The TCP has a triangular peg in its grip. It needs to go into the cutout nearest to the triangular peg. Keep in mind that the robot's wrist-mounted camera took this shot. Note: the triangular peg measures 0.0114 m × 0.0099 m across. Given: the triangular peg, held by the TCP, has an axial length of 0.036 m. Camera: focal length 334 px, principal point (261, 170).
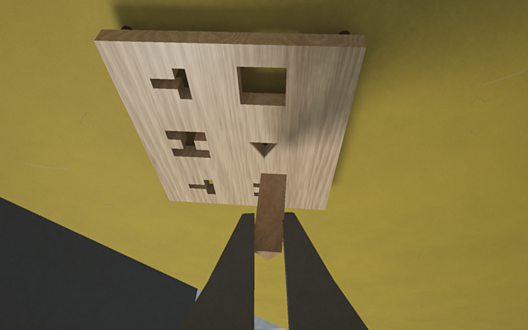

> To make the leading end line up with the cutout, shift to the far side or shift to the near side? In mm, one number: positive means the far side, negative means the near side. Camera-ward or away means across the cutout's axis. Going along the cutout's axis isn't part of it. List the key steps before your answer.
Leading end at (273, 177), cutout at (264, 148)
Gap along the axis ≈ 15.9 mm
Pushed straight in, it lands at (276, 150)
Its miss has a component of 1.3 px to the far side
Scale that way ≈ 1.35 px/mm
Offset = 1.3 / 1.35 = 1.0 mm
=> -1.0
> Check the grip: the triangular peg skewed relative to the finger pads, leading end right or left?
Right
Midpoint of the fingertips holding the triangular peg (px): (268, 216)
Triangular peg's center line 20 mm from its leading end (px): (270, 217)
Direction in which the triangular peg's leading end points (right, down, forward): [0.10, -0.82, 0.57]
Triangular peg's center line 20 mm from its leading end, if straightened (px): (270, 217)
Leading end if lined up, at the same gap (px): (261, 175)
